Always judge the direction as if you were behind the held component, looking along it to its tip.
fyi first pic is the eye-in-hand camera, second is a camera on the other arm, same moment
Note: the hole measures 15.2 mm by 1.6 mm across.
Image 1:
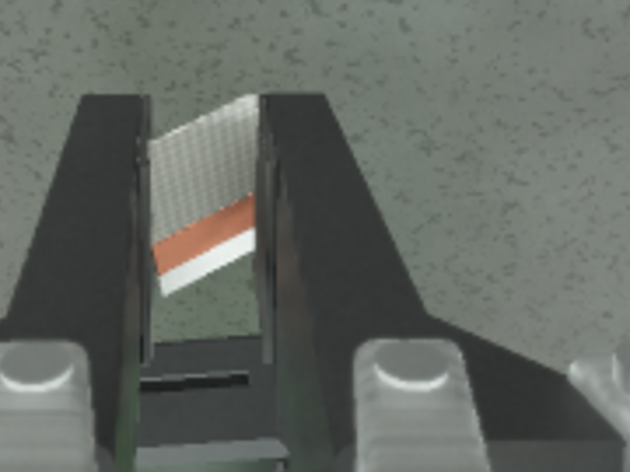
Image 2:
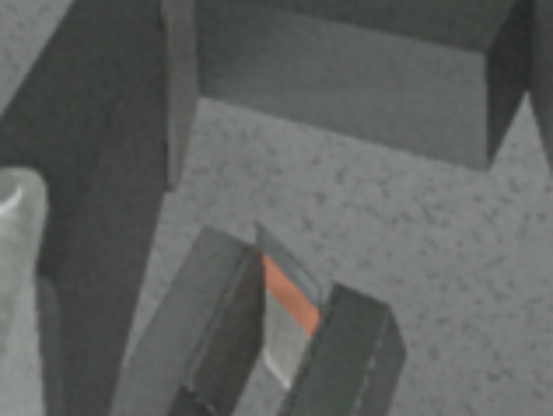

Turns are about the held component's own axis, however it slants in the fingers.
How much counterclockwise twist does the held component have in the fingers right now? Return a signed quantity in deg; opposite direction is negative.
27
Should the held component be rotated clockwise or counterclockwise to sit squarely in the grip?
Clockwise
